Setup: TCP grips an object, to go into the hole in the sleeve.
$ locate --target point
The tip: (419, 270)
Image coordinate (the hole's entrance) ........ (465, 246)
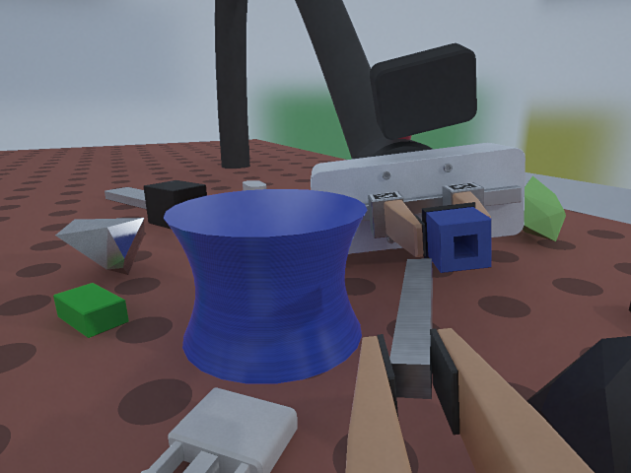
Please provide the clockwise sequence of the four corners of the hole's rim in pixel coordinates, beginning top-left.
(453, 236), (477, 233), (478, 256), (454, 259)
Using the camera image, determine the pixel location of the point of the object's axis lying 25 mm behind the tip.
(417, 300)
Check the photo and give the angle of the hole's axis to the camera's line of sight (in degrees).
26°
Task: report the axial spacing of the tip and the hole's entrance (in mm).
19.7 mm
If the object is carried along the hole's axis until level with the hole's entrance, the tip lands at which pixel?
(408, 251)
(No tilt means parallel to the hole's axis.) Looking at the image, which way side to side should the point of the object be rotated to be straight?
Left
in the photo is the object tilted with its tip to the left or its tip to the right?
right
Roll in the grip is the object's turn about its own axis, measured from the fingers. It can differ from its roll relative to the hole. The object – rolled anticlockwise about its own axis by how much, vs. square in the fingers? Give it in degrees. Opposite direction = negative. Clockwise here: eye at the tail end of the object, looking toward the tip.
0
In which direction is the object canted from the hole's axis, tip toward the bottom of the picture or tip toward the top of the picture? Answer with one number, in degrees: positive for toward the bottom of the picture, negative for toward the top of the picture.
0
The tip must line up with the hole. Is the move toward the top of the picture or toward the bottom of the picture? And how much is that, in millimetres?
Up, 2.1 mm
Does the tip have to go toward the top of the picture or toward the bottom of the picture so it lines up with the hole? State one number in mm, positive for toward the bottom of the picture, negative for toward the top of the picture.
-2.1
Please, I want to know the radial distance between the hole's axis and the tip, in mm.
21.9 mm
